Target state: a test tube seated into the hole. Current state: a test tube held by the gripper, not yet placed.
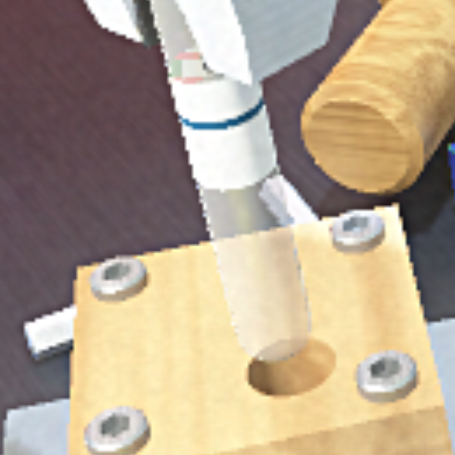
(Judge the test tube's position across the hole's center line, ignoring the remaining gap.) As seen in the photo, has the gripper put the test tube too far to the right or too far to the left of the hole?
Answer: It has put it too far to the left.
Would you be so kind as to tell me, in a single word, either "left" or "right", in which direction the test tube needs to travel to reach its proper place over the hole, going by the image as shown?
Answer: right
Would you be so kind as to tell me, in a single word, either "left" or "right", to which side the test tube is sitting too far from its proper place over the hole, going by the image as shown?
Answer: left
